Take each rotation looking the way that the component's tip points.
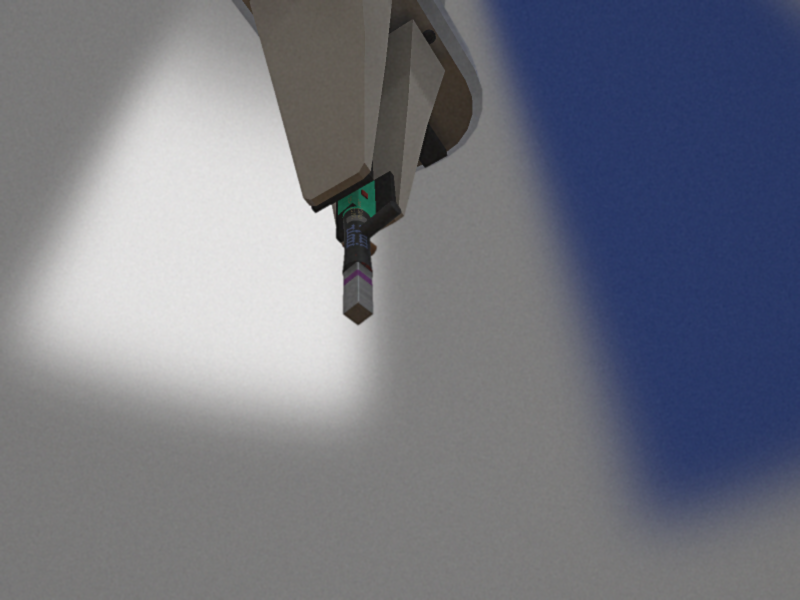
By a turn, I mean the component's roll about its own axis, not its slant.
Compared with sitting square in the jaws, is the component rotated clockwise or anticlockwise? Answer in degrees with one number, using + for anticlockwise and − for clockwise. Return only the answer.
-12
